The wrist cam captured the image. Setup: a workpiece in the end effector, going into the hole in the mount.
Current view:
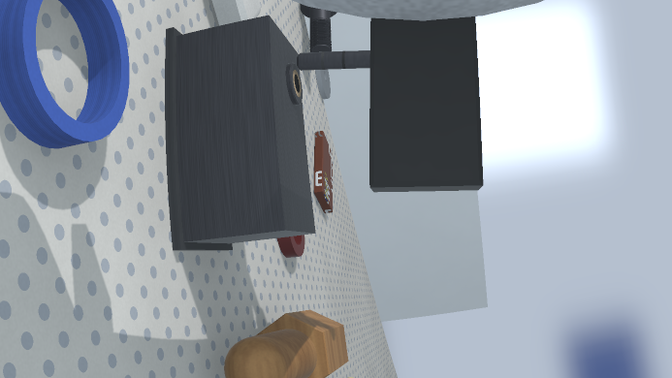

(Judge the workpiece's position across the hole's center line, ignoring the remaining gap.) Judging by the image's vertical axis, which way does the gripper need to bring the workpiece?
Down
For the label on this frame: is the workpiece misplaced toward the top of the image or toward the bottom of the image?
Top
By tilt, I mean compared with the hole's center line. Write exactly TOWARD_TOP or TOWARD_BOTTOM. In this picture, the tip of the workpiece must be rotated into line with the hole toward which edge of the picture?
TOWARD_BOTTOM
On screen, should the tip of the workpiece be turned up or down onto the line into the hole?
down
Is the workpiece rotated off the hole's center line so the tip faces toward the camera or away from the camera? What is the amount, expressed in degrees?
0 degrees
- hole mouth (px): (296, 83)
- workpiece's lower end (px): (297, 61)
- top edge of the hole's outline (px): (295, 74)
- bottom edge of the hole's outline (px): (298, 93)
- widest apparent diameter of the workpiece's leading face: 12 px
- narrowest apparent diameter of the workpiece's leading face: 3 px
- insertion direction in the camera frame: [-0.99, 0.15, 0.01]
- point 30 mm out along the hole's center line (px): (379, 69)
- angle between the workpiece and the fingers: 90 degrees
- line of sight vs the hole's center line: 76 degrees
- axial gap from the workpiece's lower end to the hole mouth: 1.4 mm
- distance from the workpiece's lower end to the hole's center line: 7.7 mm
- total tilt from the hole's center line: 7 degrees
